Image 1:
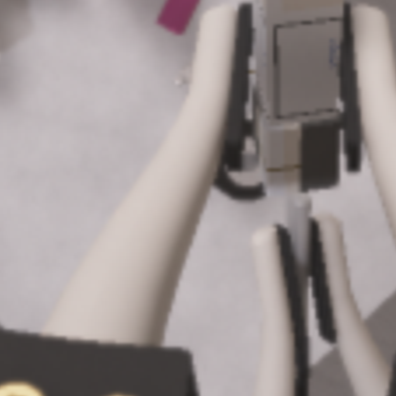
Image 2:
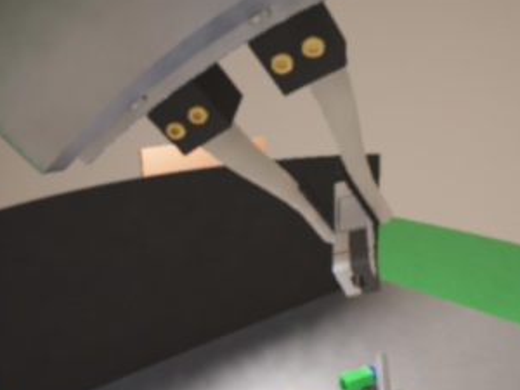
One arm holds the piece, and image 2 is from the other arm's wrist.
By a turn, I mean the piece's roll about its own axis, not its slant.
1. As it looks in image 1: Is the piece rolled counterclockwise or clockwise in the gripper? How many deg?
counterclockwise, 11°
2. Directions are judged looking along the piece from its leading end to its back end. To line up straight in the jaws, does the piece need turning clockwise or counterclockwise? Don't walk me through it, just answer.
counterclockwise
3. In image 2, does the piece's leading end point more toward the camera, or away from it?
toward
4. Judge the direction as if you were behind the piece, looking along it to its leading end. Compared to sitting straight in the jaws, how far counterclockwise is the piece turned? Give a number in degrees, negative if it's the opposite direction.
11
